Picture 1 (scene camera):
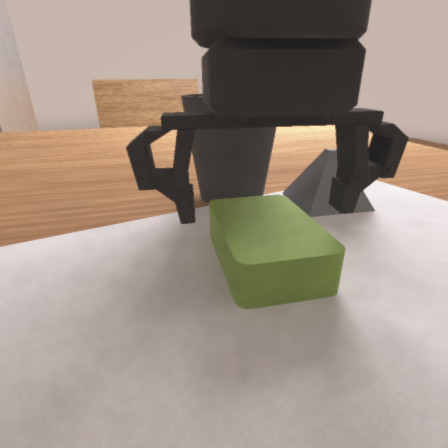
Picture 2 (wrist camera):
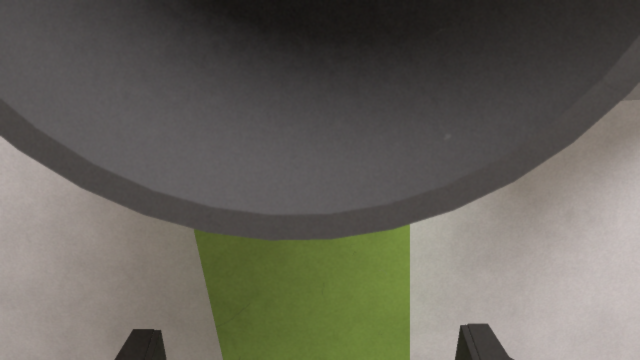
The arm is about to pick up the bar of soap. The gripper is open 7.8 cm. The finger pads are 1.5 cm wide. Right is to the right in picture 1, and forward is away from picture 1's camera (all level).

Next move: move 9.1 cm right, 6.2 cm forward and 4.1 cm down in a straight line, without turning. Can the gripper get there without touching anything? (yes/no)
no
